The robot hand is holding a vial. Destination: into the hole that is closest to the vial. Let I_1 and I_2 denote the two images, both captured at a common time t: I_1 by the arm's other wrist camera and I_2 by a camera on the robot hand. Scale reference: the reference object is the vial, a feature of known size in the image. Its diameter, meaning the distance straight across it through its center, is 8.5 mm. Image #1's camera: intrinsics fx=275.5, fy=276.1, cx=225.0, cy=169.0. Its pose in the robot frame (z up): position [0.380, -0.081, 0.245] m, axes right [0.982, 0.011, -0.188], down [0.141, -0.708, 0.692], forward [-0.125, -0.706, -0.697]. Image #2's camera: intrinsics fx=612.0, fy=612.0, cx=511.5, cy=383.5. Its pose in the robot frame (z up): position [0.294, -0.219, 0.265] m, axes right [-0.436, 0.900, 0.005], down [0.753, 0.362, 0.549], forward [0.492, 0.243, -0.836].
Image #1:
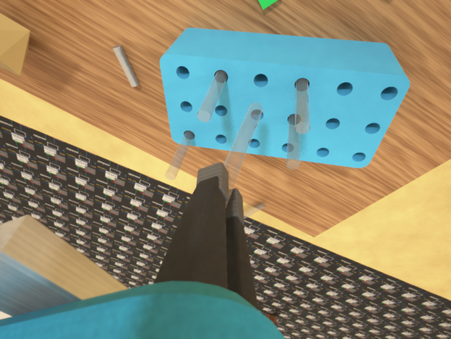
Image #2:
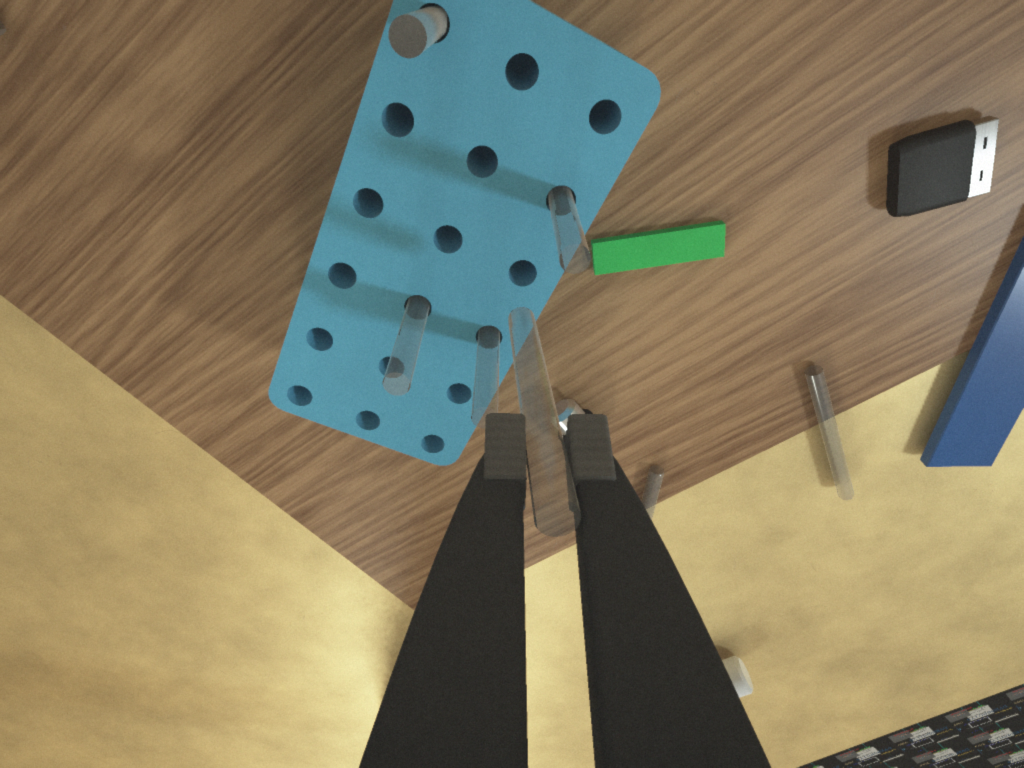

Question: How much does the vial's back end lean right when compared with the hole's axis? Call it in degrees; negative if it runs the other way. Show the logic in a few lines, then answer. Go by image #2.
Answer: Tip at (521, 318)
50 mm back along its center line: (535, 395)
If it were straight, that would be at (524, 411)
The difference has a component of 11.1 px right
At about 4.07 px/mm, that's 11.1 / 4.07 = 2.7 mm
Its back end leans asin(2.7 / 50) = 3° that way, so its tip points left
Answer: +3
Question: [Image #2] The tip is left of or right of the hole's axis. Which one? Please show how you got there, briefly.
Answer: Tip at (521, 318), hole at (522, 273)
Gap along the axis ≈ 35.2 mm
Pushed straight in, it lands at (519, 274)
Its miss has a component of 3.1 px left
Scale that way ≈ 2.75 px/mm
Offset = 3.1 / 2.75 = 1.1 mm
Answer: left
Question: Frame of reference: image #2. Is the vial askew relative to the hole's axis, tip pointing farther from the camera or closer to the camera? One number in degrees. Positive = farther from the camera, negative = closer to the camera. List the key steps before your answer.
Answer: Tip at (521, 318)
50 mm back along its center line: (535, 395)
If it were straight, that would be at (524, 411)
The difference has a component of 14.7 px closer to the camera
At about 3.33 px/mm, that's 14.7 / 3.33 = 4.4 mm
Its back end leans asin(4.4 / 50) = 5° that way, so its tip points farther from the camera
Answer: +5
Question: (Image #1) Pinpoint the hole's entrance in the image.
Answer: (260, 80)
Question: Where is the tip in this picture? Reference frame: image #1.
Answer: (256, 107)
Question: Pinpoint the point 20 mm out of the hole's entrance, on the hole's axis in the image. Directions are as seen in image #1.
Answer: (257, 94)
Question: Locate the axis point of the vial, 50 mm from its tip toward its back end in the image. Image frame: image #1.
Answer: (235, 158)
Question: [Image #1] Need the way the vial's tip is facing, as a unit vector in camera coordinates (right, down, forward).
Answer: [0.29, -0.67, 0.68]
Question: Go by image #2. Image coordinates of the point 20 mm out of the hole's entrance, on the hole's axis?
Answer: (523, 297)
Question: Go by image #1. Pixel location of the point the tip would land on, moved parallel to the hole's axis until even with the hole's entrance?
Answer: (261, 81)
